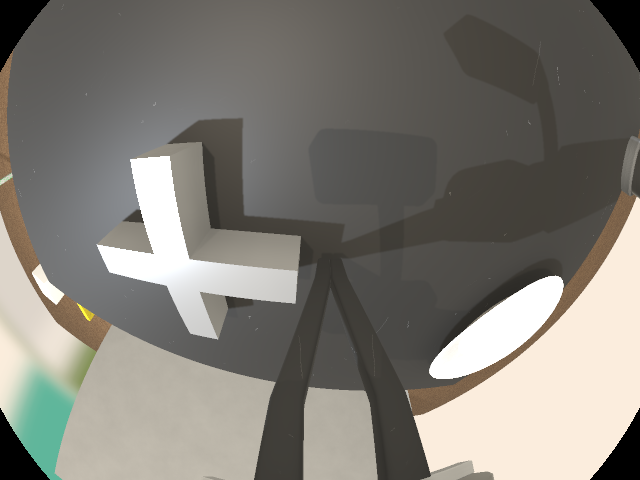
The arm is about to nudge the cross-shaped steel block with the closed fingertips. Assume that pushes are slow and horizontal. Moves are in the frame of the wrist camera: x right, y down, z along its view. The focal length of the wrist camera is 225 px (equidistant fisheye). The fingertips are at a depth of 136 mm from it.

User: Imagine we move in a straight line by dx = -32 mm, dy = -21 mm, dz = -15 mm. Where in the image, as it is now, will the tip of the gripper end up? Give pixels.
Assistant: [272, 228]

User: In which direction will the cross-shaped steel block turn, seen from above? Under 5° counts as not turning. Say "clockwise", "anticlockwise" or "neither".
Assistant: anticlockwise
